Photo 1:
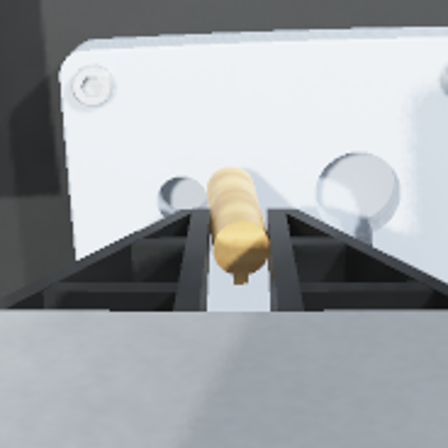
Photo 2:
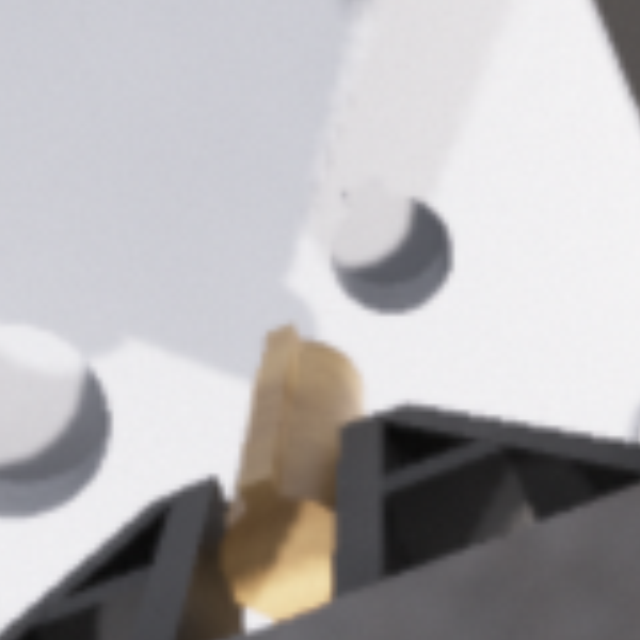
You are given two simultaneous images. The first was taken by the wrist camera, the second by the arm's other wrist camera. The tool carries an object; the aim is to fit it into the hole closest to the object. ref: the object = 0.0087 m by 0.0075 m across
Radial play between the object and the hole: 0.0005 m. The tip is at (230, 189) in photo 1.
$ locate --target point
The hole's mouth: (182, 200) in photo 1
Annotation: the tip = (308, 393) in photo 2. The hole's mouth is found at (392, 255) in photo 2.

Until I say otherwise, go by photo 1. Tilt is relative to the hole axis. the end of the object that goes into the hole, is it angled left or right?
left

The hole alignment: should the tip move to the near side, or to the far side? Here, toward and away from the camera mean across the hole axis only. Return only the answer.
Far side

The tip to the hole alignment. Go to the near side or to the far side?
Far side
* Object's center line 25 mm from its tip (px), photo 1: (240, 242)
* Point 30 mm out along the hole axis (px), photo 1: (170, 264)
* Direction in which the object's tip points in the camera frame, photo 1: [-0.05, -0.31, 0.95]
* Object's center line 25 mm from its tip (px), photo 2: (290, 540)
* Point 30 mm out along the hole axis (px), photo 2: (416, 390)
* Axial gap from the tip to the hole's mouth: 8.5 mm
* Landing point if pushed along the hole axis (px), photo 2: (306, 355)
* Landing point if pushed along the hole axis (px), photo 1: (230, 174)
